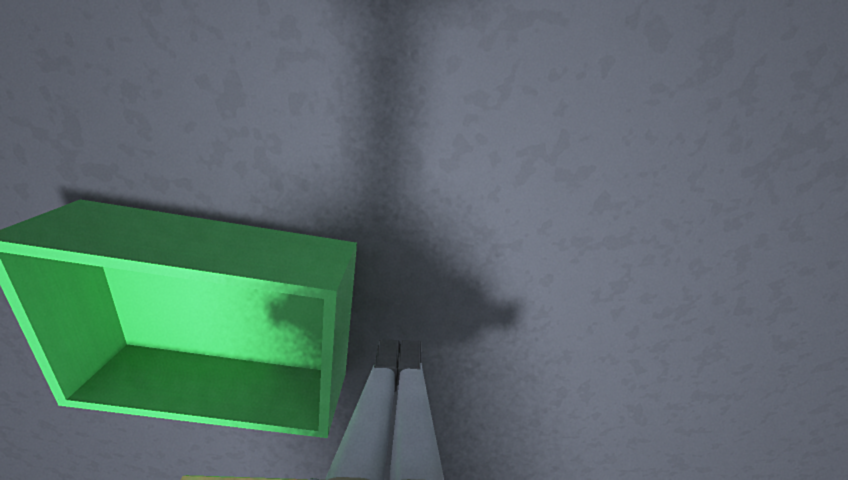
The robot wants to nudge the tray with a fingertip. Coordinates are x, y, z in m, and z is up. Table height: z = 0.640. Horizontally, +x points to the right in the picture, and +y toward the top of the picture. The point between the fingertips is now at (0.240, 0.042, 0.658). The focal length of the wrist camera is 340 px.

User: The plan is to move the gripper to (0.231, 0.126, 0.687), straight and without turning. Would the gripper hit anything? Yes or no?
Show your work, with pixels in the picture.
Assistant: Path of the gripper's tip: (400, 351) to (341, 183)
Height above the table: 0.018 m to 0.047 m
Nothing is in the way.
Answer: No

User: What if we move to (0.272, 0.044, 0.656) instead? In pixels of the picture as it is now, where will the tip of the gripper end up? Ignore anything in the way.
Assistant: (473, 346)
